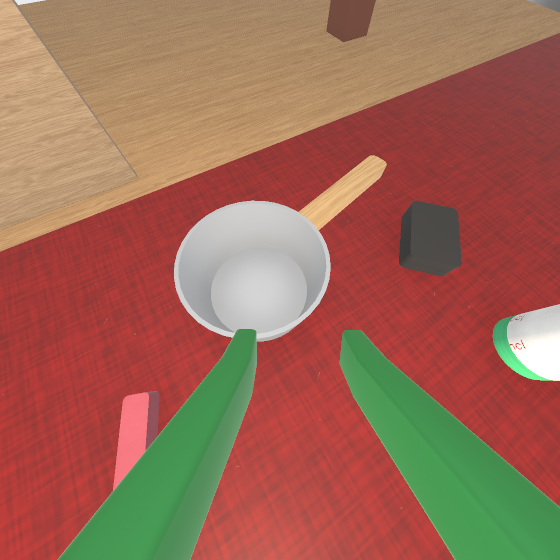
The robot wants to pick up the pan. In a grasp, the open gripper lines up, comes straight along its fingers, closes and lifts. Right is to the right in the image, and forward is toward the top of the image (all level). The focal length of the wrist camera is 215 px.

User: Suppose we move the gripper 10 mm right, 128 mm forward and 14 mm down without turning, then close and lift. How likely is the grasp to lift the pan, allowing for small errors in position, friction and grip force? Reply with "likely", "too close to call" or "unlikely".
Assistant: unlikely

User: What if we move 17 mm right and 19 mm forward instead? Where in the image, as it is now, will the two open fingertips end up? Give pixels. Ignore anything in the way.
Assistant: (291, 309) and (369, 310)

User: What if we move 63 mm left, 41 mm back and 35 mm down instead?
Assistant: (143, 433) and (216, 433)
